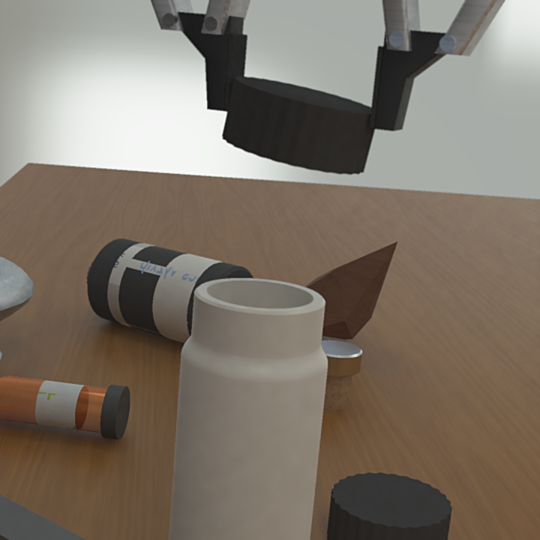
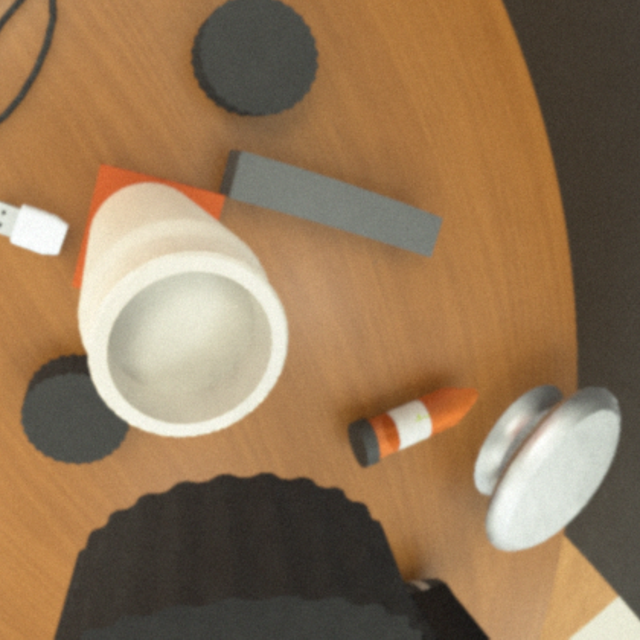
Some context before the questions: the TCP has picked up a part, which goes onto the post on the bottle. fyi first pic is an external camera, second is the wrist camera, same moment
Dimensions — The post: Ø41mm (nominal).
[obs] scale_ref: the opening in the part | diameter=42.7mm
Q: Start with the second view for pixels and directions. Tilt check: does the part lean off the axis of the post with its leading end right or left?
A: right

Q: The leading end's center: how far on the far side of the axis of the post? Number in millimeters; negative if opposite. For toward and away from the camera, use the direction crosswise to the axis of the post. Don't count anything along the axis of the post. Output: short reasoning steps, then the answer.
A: The second view: leading end at (232, 590), post at (191, 353)
The first view: leading end at (293, 153), post at (260, 293)
Let g be the gap along the axis, d the offset away from the second view's camera, and s the offset to the right in the second view
s ≈ -5.2 mm
In the second view it looks 36.1 mm out along the axis: 0.45 g + 0.89 d + 0.05 s = 36.1
In the first view it looks 45.9 mm out along the axis: 0.97 g + 0.25 d + 0.02 s = 45.9
Solving: g = 42.4 mm, d = 19.4 mm
=> 19.4

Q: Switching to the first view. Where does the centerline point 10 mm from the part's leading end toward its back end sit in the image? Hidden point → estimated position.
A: (300, 122)

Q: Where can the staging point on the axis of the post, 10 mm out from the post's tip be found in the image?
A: (262, 262)

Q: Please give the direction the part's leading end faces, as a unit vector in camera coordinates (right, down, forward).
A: [-0.23, 0.93, 0.28]

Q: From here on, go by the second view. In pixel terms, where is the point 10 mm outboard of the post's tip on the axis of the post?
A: (200, 376)

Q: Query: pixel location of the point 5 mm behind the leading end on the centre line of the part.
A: (233, 617)

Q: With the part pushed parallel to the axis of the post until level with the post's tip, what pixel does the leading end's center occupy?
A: (191, 436)

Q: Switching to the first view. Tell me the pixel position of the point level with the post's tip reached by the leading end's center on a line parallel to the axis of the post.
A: (281, 281)

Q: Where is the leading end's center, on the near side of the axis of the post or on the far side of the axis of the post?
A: far side

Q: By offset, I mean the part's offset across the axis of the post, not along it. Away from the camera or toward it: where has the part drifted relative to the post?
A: Away from it
